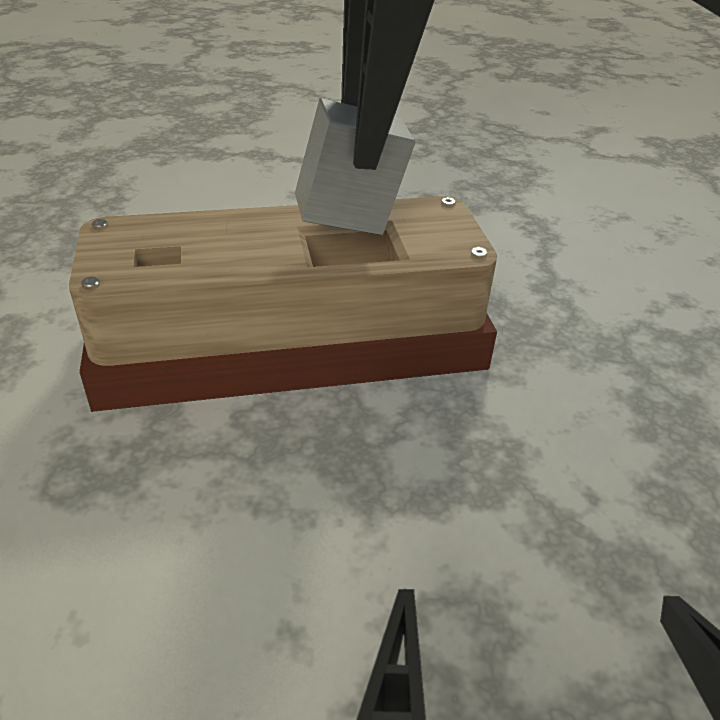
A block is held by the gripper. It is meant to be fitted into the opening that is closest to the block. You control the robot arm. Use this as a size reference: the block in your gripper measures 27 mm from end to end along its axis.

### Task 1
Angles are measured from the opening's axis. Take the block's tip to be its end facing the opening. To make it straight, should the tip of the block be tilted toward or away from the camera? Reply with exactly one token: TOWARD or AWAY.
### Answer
AWAY
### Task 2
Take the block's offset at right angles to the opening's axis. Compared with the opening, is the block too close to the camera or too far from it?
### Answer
Too close
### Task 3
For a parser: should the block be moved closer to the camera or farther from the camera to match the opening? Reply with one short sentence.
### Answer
It should be moved farther from the camera.
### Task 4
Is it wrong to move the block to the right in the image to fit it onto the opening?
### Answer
No
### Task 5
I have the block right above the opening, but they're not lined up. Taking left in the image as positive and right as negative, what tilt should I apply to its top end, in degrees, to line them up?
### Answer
14.6°
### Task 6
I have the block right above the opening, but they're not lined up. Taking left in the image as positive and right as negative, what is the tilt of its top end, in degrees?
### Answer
-14.6°
